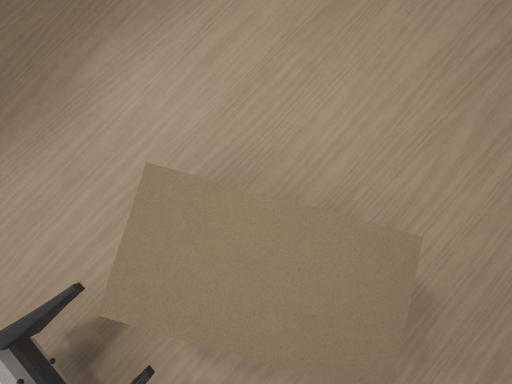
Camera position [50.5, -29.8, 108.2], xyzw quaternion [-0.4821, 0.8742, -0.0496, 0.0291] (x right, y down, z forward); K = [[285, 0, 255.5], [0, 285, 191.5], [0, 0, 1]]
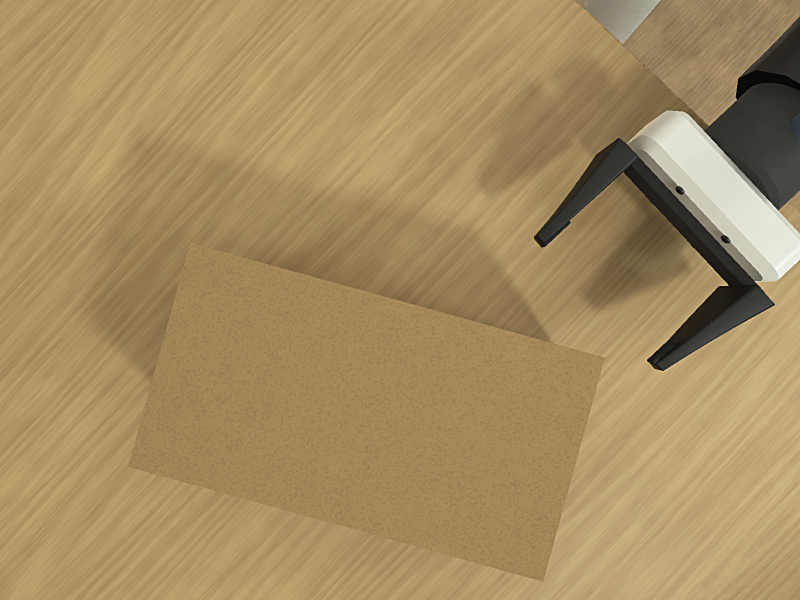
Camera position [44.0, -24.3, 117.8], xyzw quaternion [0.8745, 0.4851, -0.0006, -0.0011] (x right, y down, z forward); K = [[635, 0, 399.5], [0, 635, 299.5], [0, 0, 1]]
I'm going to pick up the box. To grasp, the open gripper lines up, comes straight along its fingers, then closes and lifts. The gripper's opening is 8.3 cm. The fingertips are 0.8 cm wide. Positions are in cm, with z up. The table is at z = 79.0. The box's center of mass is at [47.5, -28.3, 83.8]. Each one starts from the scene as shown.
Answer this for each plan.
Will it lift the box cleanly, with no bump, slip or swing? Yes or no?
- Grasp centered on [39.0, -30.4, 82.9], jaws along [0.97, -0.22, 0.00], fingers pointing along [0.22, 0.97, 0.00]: No
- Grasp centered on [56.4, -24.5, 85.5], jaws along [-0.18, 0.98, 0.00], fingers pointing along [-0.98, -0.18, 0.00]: No
